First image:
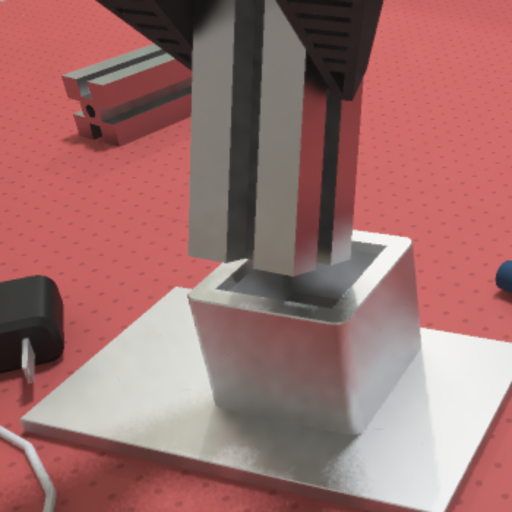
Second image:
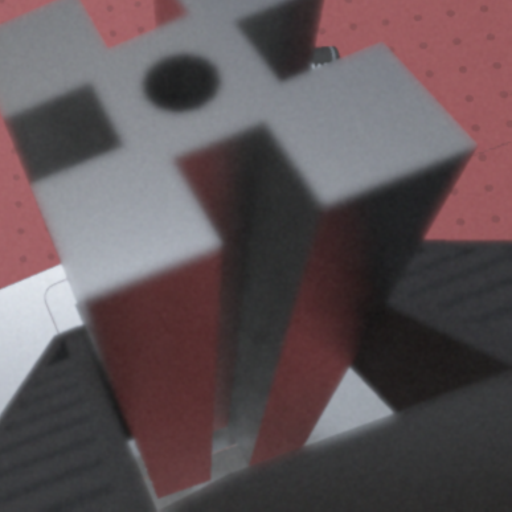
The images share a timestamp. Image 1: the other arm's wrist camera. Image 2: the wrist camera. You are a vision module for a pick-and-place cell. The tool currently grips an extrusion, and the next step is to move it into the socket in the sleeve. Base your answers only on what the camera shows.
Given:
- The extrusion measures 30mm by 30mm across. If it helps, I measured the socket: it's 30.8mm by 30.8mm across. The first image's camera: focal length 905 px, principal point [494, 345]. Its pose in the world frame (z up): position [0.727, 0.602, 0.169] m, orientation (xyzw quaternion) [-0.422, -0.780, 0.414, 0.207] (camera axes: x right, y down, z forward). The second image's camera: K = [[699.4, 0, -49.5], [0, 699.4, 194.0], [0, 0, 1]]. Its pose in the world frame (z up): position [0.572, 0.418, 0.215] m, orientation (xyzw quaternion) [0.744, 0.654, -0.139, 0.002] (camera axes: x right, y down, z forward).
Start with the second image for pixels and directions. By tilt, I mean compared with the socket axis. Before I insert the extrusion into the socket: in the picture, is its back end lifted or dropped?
Lifted

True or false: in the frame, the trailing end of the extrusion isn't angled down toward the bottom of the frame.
True

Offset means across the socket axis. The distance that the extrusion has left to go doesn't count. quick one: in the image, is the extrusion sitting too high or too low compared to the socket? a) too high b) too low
b

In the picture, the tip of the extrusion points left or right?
right

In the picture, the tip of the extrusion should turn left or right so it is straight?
left

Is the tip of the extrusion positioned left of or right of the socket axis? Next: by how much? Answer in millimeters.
2.3 mm right

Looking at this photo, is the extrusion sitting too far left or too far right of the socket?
It's sitting too far right.
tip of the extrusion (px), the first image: [272, 257]
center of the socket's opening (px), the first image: [304, 266]
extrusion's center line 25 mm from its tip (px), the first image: [277, 161]
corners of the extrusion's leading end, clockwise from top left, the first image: [187, 256], [254, 241], [350, 259], [293, 276]
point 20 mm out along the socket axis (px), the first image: [293, 200]
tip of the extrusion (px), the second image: [195, 402]
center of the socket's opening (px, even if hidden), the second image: [176, 347]
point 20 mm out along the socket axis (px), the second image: [186, 350]
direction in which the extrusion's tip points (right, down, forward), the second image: [0.30, 0.49, 0.82]
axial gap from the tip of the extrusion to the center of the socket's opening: 8.5 mm
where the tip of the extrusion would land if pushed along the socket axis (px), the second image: [190, 398]
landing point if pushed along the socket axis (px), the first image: [277, 285]
